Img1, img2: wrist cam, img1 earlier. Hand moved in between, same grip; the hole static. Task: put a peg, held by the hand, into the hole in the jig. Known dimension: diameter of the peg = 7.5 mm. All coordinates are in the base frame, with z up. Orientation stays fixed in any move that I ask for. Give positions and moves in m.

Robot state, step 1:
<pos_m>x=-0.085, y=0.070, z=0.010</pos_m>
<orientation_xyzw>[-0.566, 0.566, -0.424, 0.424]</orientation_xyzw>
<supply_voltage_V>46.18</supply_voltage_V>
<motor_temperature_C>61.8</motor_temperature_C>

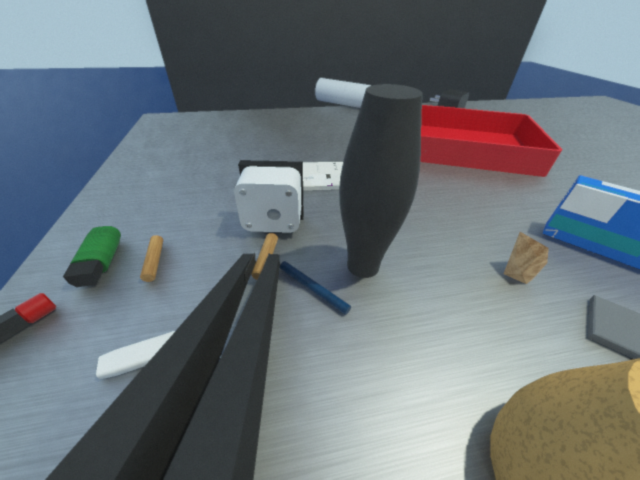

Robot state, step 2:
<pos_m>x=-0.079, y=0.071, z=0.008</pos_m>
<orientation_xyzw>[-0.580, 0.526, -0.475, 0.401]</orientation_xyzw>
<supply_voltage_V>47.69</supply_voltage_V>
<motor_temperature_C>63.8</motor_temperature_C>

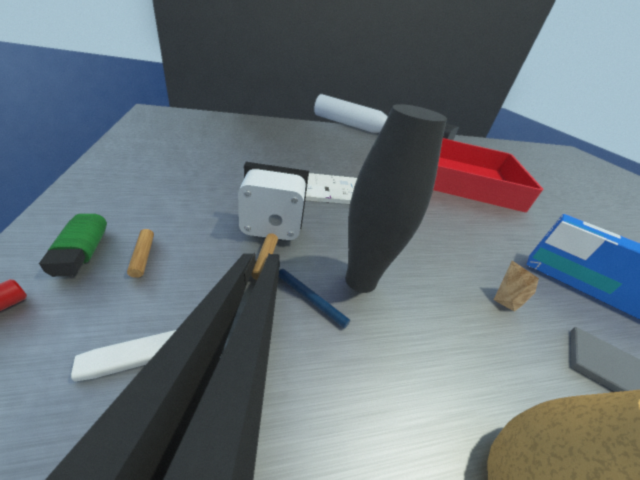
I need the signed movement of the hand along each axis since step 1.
x=0.006, y=0.001, z=-0.002
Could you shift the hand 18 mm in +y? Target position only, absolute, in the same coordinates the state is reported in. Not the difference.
x=-0.079, y=0.089, z=0.008
